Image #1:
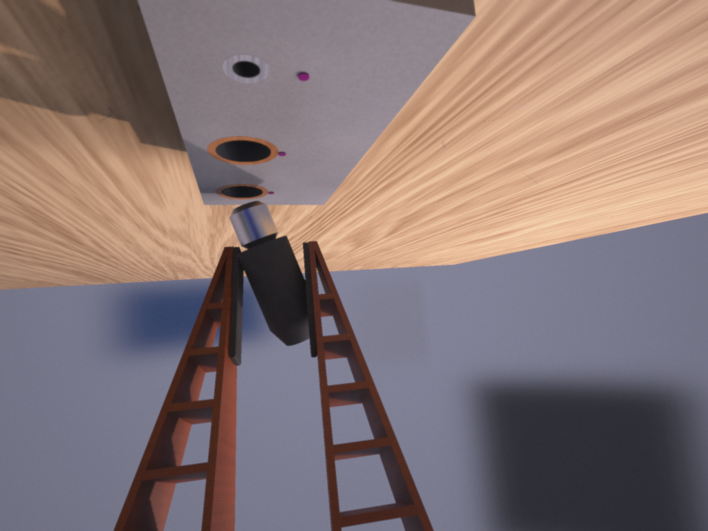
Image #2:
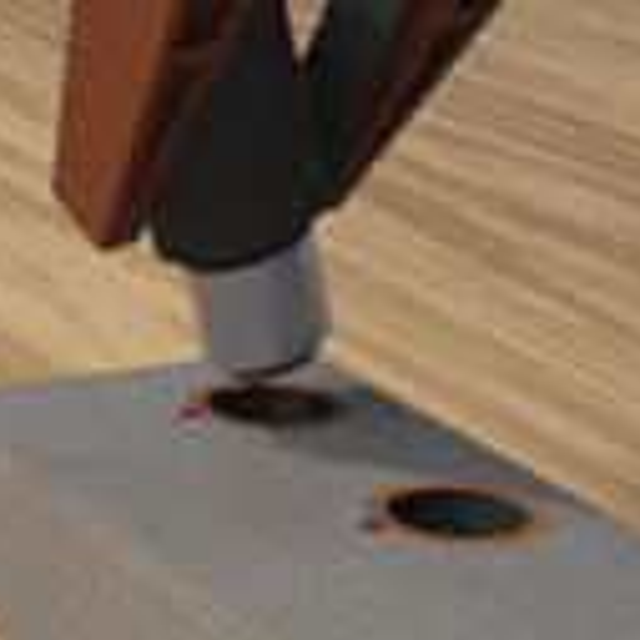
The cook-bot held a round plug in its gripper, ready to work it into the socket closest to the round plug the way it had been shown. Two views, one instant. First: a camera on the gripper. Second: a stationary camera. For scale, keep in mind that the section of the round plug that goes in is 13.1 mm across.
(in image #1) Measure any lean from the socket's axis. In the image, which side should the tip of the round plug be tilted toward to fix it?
Right
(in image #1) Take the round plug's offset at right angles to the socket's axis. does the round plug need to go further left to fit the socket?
yes
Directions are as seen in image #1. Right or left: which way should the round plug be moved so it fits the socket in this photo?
left
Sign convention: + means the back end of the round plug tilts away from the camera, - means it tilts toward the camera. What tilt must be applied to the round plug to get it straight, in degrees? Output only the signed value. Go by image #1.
-6
